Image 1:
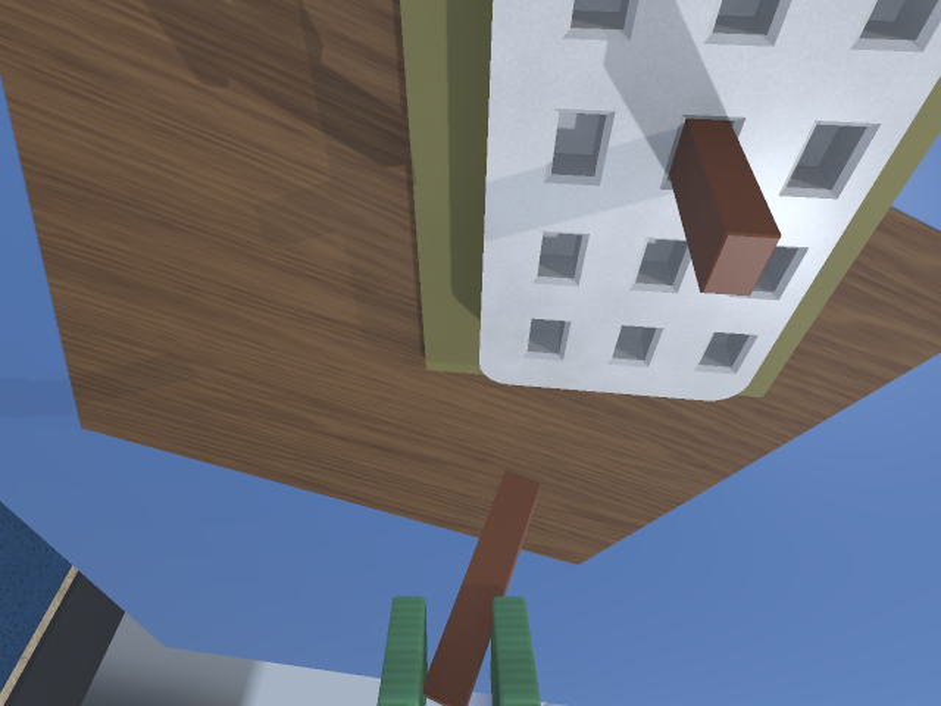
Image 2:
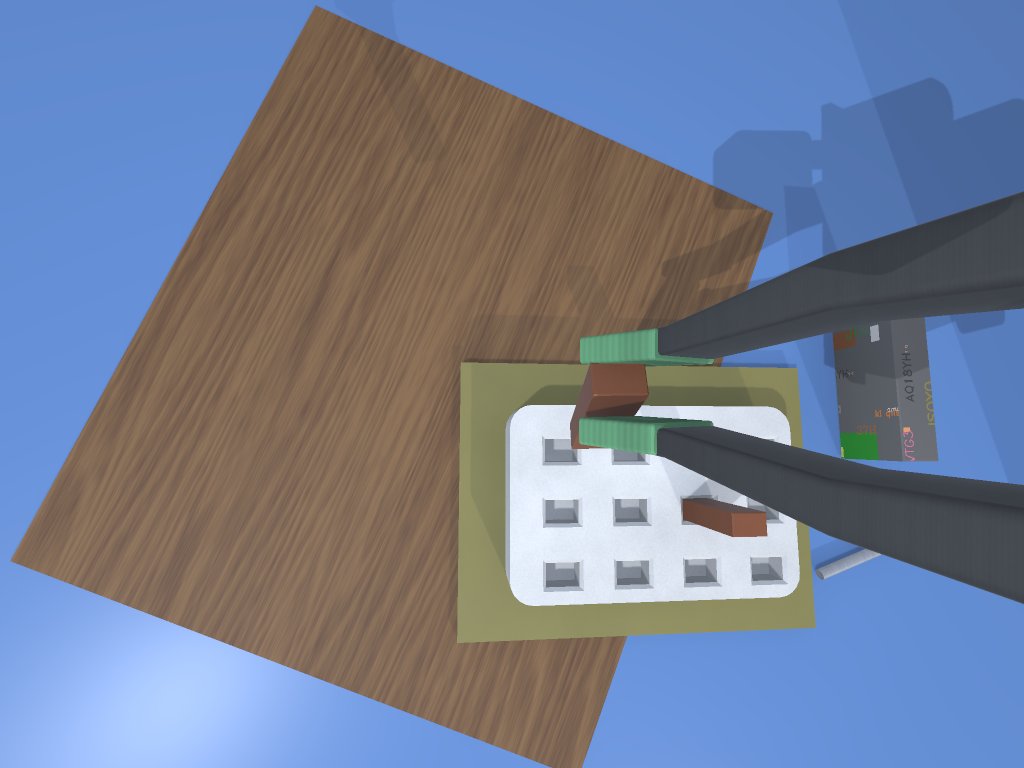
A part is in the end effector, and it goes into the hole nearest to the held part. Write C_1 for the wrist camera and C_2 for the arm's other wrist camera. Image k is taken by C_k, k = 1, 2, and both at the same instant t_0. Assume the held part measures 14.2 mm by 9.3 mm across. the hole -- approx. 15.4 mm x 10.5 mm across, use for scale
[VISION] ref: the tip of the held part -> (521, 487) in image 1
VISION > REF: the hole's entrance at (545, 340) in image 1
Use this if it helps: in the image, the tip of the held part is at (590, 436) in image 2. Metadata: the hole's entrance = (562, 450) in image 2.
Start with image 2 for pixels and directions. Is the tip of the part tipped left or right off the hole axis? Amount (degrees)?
right, 6°

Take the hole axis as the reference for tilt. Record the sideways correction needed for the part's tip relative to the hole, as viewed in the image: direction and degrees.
Left, 6°

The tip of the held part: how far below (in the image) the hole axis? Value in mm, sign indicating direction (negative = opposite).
-6.0

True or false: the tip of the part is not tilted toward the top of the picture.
True

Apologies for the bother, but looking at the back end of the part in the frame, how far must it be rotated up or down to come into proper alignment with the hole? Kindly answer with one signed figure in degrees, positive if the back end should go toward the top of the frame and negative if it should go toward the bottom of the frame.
-16°
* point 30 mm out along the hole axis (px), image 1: (545, 417)
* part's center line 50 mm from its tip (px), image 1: (446, 696)
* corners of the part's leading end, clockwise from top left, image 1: (505, 469), (540, 482), (536, 503), (503, 491)
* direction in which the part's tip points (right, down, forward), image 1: [0.38, -0.76, 0.53]
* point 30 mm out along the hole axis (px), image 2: (577, 451)
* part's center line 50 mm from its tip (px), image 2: (618, 380)
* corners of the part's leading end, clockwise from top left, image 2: (569, 424), (609, 423), (611, 448), (571, 449)
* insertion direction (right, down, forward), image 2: [-0.10, 0.12, 0.99]
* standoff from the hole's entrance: 52.4 mm
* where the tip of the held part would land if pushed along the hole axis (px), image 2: (560, 437)
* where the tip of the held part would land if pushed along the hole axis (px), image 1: (526, 340)
